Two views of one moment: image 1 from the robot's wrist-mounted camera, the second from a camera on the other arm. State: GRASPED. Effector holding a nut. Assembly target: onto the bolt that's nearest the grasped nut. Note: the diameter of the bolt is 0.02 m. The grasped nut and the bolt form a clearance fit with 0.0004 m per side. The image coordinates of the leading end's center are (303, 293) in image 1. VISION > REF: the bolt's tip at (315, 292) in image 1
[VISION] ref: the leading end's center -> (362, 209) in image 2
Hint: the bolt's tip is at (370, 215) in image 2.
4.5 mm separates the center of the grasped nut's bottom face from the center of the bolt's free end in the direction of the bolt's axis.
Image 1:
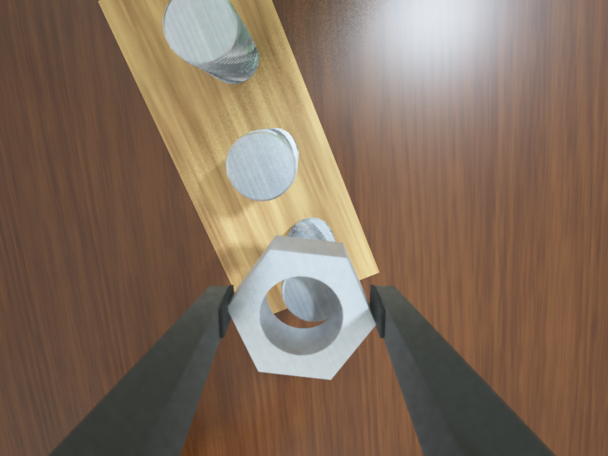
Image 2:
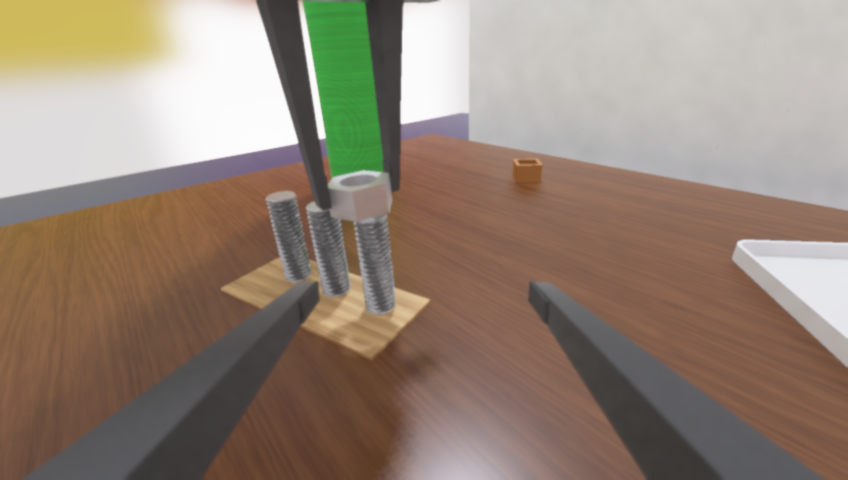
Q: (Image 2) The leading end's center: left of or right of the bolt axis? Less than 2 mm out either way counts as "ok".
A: left

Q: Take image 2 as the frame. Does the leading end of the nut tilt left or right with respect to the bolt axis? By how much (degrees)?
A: right, 2.1 degrees
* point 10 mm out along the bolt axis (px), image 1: (316, 304)
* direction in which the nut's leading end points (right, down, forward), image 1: [0.03, -0.20, 0.98]
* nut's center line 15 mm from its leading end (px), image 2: (358, 183)
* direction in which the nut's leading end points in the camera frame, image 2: [0.08, 0.89, 0.44]
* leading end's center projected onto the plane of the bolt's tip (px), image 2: (363, 216)
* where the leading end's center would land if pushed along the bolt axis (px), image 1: (303, 288)

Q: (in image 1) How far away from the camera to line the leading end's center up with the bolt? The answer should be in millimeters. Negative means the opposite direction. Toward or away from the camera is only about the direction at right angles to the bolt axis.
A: +1.3

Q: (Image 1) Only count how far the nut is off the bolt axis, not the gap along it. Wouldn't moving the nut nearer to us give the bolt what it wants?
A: No

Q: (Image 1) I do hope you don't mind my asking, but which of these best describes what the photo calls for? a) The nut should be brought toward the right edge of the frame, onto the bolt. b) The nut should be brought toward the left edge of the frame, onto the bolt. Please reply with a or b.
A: a
